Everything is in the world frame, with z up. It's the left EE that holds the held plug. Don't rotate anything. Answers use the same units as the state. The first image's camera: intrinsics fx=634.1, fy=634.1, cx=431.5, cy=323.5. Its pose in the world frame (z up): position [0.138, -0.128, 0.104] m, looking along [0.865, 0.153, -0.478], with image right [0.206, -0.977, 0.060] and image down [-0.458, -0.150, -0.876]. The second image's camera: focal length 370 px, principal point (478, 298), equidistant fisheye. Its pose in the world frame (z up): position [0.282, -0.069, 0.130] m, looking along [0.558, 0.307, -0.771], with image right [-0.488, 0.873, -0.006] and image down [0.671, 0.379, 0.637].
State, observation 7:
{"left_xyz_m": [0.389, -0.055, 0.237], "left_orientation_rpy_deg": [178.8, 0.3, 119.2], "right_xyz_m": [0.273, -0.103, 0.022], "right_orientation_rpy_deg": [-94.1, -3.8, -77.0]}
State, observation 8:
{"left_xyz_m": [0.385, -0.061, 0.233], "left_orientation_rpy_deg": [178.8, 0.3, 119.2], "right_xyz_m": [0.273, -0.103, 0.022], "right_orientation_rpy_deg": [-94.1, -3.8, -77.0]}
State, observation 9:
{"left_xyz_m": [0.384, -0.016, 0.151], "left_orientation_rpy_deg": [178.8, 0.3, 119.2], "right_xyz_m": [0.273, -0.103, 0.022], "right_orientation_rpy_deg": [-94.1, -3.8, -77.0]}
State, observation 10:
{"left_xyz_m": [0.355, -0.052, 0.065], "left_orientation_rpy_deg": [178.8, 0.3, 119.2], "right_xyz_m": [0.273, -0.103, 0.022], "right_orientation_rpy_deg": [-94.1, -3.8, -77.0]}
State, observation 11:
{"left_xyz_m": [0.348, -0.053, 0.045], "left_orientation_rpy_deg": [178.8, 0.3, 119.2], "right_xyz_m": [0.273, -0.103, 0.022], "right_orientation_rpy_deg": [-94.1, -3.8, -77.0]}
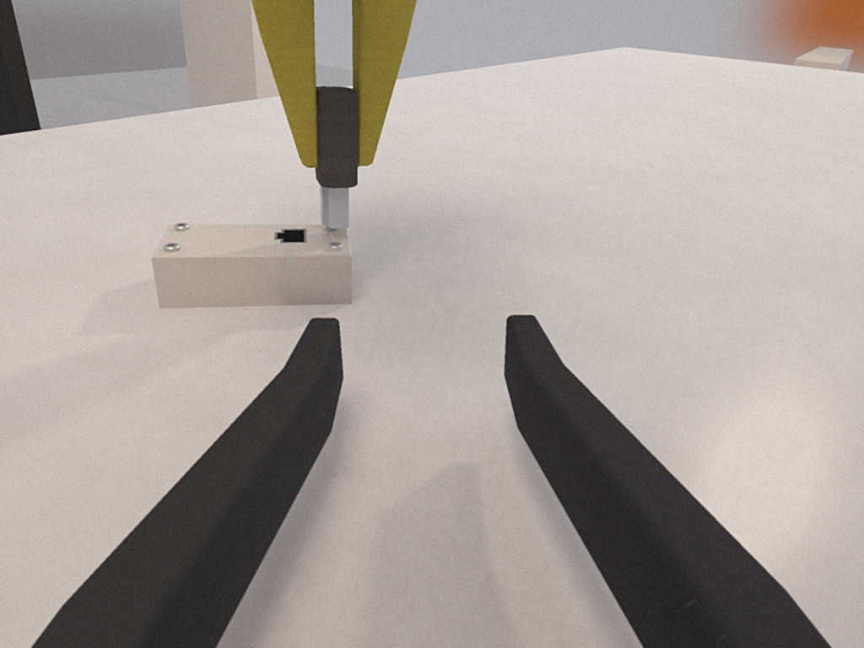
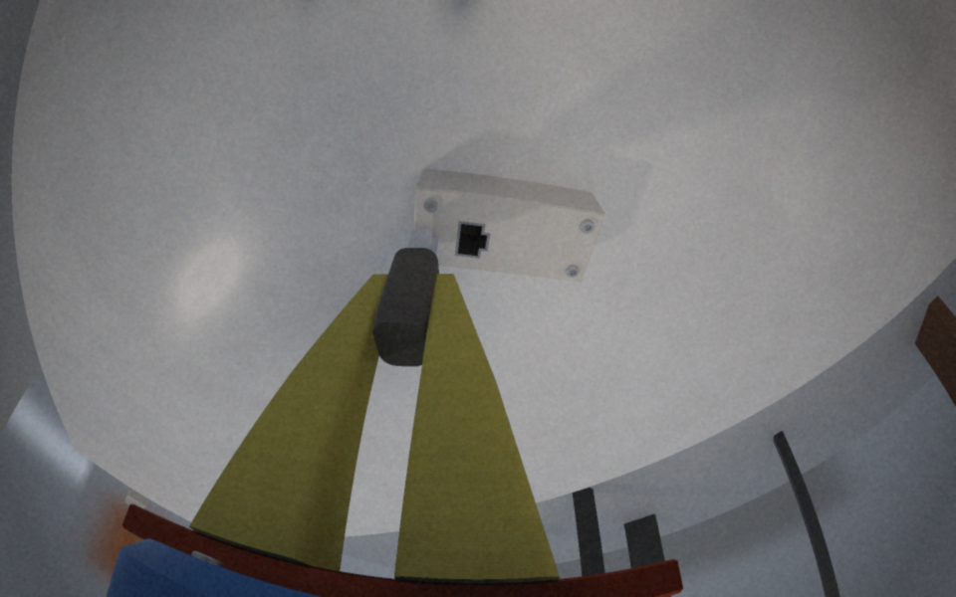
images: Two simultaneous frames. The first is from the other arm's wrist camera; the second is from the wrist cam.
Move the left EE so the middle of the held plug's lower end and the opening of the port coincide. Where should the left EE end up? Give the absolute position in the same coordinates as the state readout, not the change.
[0.342, -0.039, 0.040]
